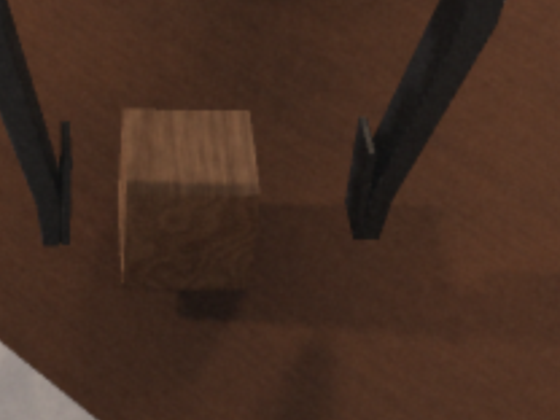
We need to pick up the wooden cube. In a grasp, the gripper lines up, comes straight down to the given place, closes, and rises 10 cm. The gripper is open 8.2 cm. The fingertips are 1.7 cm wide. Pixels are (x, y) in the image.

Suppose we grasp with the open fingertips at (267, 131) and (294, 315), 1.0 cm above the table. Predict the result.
The fingers miss it, and close on air.
